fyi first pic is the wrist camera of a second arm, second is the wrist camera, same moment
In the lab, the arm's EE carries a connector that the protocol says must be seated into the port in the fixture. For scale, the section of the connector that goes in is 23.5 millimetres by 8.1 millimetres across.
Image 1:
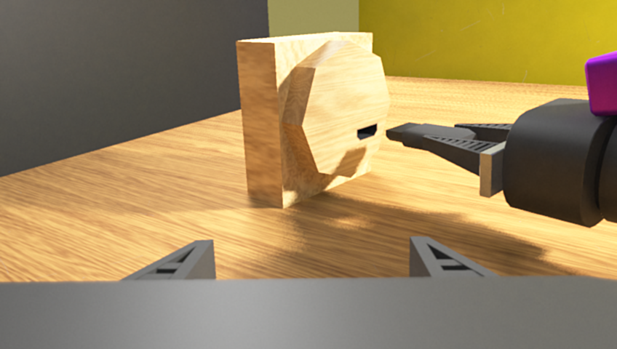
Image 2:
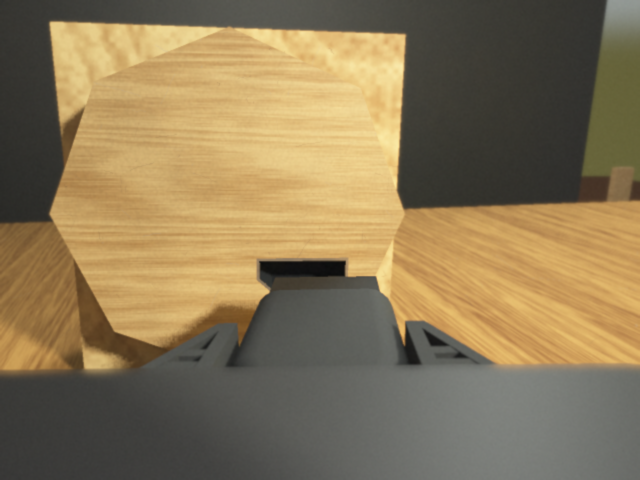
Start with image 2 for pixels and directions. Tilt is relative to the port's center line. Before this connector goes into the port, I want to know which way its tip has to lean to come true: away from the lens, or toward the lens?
Toward the lens
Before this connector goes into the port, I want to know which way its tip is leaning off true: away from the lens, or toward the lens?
Away from the lens
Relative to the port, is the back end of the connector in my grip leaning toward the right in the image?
No
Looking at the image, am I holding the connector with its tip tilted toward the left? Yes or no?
No
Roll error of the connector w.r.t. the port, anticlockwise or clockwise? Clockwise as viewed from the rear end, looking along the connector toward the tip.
anticlockwise
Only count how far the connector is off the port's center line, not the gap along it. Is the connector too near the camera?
Yes
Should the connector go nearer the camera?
No
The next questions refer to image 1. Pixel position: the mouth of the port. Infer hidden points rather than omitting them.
(367, 132)
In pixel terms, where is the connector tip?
(397, 131)
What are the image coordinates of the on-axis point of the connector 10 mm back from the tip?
(409, 133)
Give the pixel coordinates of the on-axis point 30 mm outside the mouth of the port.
(404, 138)
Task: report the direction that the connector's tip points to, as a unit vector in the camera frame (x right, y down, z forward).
[-0.63, -0.18, 0.75]
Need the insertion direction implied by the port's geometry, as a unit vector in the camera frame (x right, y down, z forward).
[-0.73, -0.19, 0.66]
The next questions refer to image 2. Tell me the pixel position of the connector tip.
(326, 293)
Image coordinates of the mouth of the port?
(302, 275)
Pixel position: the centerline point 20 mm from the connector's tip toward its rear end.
(323, 324)
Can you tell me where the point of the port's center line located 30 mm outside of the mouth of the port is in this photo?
(312, 318)
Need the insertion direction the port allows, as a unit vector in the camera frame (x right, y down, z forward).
[-0.10, -0.25, 0.96]
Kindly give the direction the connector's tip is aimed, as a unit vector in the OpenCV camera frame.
[0.03, -0.21, 0.98]
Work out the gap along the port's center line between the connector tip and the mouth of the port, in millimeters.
22.0
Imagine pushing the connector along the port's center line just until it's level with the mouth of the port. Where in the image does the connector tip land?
(317, 265)
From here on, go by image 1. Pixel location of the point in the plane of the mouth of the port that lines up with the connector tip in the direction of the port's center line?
(370, 127)
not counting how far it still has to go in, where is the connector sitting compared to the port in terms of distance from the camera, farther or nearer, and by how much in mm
farther, 2.9 mm
